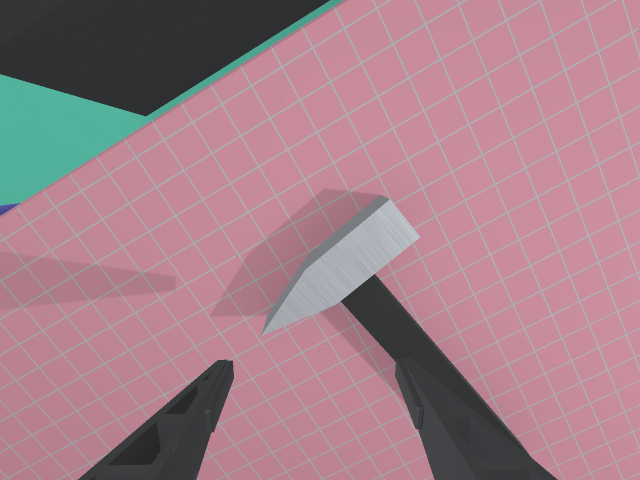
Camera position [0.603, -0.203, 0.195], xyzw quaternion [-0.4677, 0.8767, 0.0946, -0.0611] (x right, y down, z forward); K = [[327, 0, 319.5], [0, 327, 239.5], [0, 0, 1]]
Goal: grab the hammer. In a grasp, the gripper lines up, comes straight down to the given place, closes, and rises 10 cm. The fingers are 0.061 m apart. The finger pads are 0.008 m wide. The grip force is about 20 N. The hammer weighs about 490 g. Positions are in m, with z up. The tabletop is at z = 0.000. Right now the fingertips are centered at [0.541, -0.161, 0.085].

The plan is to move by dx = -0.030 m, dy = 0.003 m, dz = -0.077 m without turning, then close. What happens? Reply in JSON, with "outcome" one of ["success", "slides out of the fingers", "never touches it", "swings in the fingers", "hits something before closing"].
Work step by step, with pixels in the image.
Open fingertips: [288, 331] and [385, 330]
Their height above the table: 0.008 m
Way in: a finger hits the hammer at [390, 344].
Answer: {"outcome": "hits something before closing"}

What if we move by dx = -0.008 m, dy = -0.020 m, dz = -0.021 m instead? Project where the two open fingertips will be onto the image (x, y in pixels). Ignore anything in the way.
[293, 329] and [432, 328]

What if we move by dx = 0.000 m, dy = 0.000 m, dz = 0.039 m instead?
[197, 460] and [431, 456]
